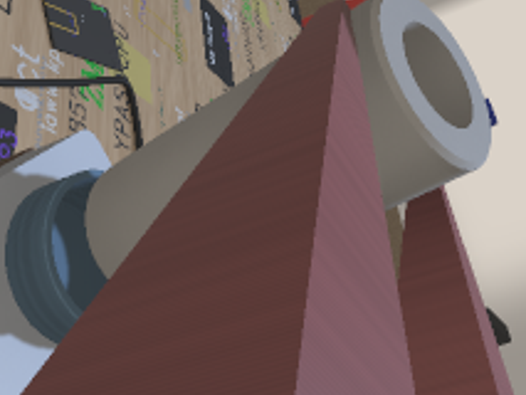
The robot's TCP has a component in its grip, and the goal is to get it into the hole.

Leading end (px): (157, 229)
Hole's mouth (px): (112, 249)
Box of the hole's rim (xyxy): [52, 177, 162, 327]
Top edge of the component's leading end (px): (128, 159)
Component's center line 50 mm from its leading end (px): (298, 152)
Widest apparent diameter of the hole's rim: 153 px
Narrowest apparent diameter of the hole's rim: 106 px
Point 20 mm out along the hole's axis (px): (176, 227)
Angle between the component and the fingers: 84°
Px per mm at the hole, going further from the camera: 2.6
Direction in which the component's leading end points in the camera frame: [-0.78, 0.43, 0.45]
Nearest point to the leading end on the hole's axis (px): (160, 233)
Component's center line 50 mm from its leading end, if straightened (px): (331, 168)
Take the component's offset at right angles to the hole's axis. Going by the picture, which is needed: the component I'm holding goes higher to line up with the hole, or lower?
lower
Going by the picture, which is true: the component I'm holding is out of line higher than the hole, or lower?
higher
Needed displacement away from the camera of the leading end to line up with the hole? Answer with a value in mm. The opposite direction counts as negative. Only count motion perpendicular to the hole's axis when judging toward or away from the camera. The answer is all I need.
+0.5
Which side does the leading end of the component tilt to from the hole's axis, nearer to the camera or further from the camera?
Further
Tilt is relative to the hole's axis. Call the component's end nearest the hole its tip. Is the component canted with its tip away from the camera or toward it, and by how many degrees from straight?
Tip away from the camera, 14°
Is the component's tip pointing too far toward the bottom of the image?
Yes
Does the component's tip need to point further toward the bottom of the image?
No
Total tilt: 15°
